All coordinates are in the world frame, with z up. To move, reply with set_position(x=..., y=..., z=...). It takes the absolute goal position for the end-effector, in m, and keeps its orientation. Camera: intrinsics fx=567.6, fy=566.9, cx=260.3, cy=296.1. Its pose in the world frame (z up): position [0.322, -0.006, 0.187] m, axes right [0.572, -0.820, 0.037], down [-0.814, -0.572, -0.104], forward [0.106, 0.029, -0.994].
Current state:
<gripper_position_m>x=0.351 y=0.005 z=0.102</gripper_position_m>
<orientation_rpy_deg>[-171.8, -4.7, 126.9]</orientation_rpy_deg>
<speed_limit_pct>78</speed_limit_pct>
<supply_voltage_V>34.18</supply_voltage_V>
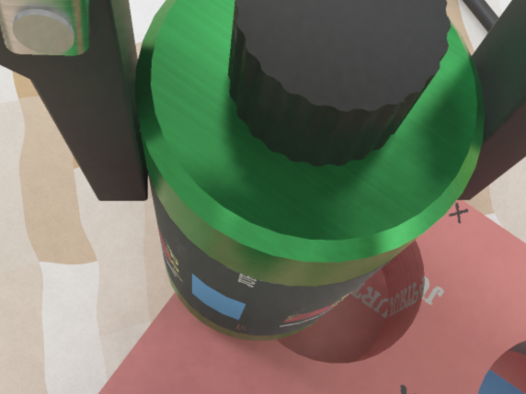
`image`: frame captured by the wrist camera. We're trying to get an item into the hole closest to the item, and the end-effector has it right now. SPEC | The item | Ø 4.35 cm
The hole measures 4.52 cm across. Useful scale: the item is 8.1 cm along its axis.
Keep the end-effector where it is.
set_position(x=0.351, y=0.005, z=0.102)
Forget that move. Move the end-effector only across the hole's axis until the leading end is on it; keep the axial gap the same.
set_position(x=0.359, y=-0.013, z=0.101)
